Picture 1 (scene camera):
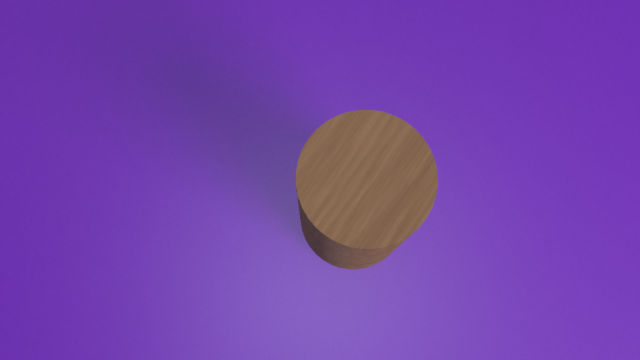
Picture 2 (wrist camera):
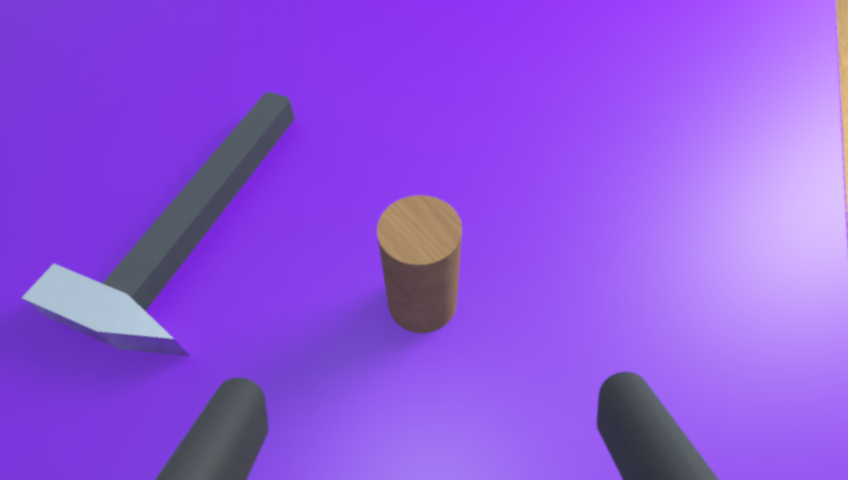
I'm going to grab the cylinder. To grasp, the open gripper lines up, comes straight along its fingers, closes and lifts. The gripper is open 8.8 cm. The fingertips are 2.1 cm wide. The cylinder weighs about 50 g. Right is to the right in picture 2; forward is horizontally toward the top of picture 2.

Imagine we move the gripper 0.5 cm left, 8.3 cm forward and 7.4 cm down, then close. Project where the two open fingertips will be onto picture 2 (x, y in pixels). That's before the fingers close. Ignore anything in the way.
(326, 279) and (514, 276)

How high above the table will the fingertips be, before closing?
5.2 cm

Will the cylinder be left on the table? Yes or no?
Yes
